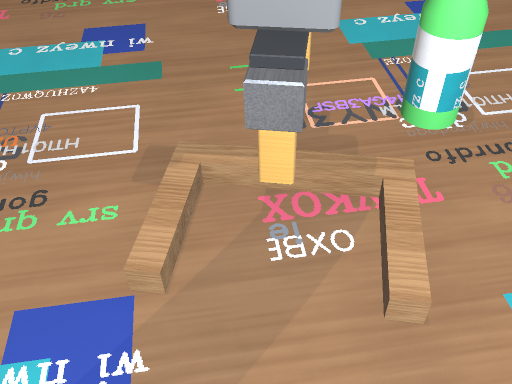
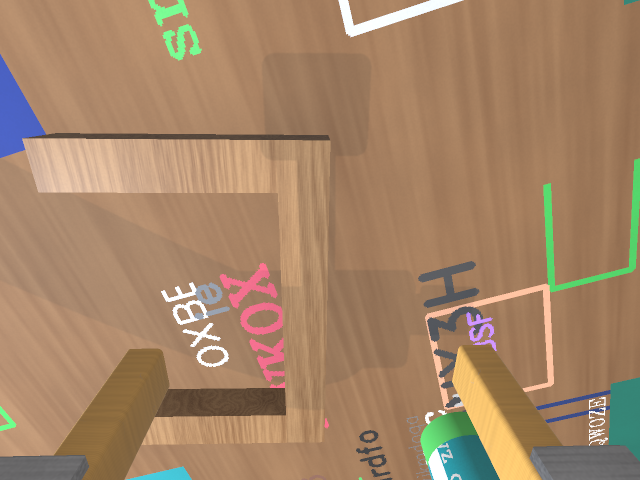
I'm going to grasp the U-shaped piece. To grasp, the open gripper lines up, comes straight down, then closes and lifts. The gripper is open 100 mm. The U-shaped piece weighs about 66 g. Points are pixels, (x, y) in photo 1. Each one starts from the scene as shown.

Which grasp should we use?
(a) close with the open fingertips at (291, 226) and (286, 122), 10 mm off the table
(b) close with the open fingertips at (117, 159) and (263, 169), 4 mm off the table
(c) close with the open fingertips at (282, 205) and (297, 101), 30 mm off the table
(a)

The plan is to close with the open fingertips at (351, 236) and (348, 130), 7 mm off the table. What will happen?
It's held firmly, and lifts cleanly.

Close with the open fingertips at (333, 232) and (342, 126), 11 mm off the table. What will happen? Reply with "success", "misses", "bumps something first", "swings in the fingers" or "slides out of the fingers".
success

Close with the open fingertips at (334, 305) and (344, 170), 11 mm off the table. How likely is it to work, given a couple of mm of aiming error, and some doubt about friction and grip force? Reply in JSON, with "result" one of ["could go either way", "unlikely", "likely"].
{"result": "unlikely"}

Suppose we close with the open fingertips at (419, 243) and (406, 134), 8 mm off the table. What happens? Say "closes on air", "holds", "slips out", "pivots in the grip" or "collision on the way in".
collision on the way in

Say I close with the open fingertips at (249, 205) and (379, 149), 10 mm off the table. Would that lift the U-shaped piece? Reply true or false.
true
